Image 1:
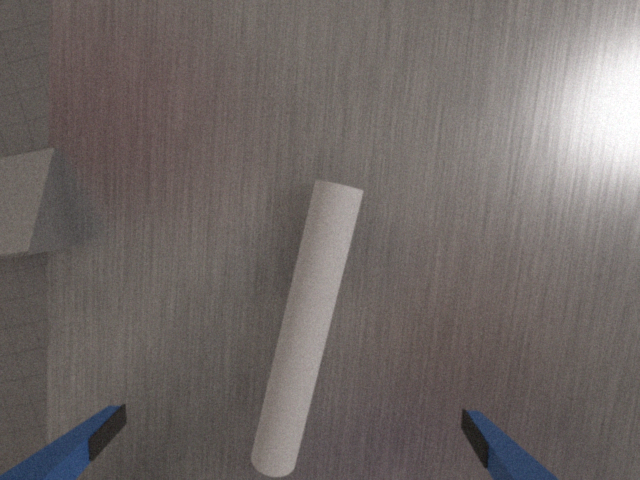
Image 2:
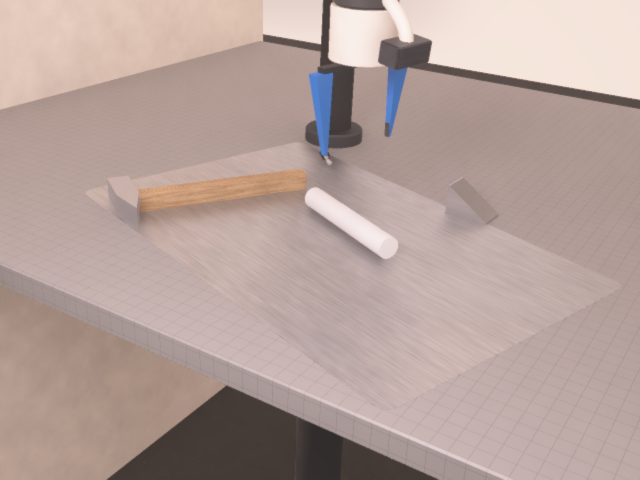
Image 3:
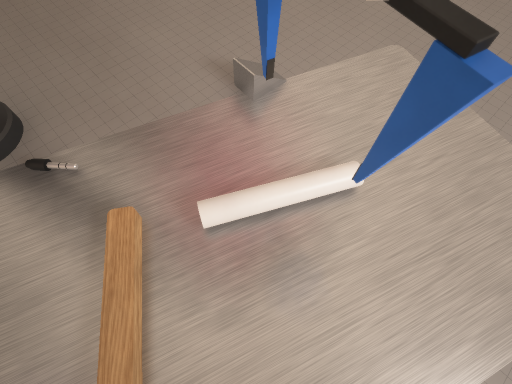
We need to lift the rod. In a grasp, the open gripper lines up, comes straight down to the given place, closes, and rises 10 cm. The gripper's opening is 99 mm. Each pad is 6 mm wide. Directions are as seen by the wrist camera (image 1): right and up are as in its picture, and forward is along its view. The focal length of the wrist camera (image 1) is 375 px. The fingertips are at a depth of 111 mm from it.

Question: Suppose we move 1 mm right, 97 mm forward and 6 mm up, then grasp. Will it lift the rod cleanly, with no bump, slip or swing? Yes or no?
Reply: Yes

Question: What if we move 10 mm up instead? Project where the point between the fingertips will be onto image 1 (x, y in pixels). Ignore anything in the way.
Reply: (292, 381)

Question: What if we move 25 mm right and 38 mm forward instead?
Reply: (363, 372)

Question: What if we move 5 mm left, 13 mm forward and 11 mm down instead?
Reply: (280, 431)

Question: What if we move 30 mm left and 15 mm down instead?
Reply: (189, 466)
